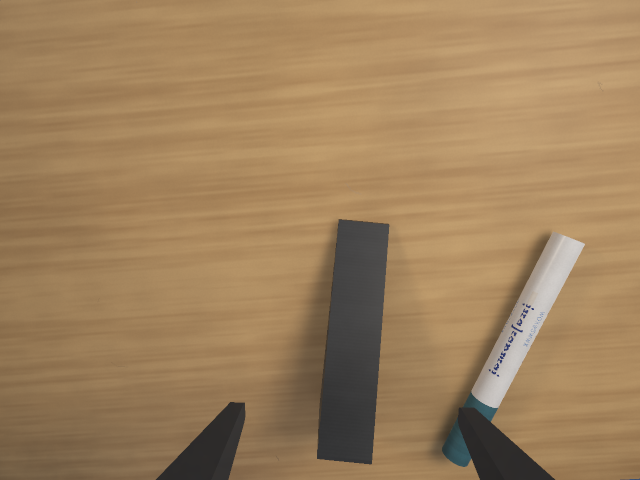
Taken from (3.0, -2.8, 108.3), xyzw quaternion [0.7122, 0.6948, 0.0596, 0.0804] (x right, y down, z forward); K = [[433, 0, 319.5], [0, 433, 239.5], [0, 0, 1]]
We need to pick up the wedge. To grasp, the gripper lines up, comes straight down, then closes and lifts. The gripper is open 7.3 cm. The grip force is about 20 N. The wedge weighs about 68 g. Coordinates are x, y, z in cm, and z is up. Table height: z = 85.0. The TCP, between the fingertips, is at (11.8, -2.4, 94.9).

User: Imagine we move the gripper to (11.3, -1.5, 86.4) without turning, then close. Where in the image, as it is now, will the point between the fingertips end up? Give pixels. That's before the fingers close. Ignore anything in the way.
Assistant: (360, 310)

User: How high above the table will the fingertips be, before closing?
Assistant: 1.4 cm

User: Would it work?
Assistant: Yes.
